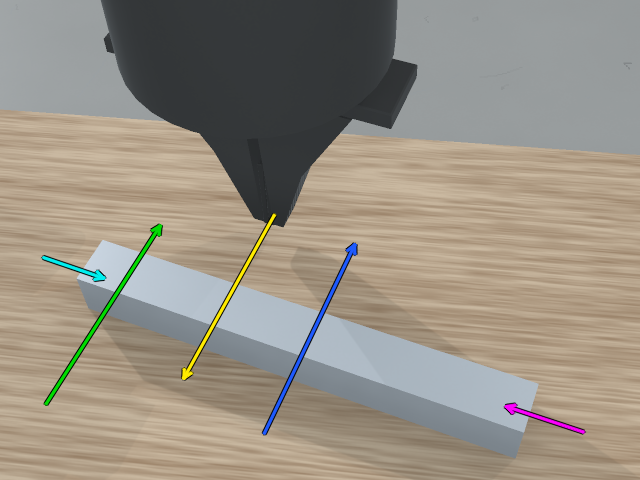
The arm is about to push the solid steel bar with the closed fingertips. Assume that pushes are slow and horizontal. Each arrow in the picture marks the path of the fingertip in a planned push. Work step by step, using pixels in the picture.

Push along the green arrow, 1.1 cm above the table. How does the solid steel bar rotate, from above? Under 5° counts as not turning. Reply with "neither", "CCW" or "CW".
Center of mass: [298, 343]
Path: [46, 403] to [160, 225]
Looking along the push, its line passes 6.3 cm left of the center of mass.
Pushing on the left turns it clockwise.
Answer: CW
